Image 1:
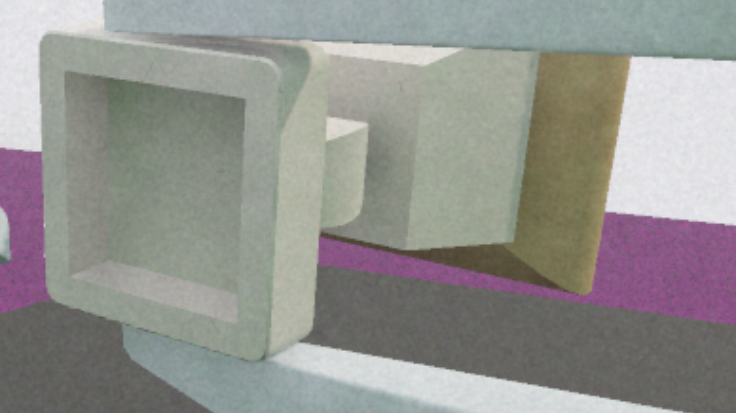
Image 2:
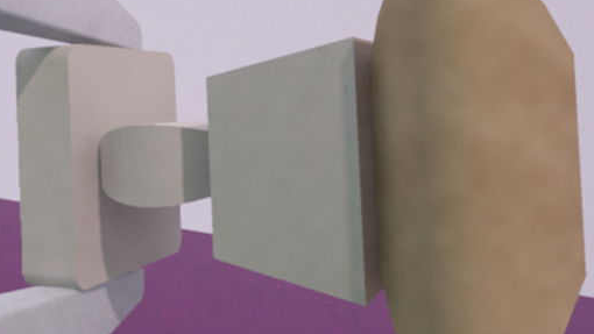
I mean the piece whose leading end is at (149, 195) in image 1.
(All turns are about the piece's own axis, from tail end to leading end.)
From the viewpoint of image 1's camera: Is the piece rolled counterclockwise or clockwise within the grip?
Clockwise

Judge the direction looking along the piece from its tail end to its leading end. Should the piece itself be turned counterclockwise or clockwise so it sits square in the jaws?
Clockwise

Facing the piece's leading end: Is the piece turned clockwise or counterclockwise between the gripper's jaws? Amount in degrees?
4° clockwise

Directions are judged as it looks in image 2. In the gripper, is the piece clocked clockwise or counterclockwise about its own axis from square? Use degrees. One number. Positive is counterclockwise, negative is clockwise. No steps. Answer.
4
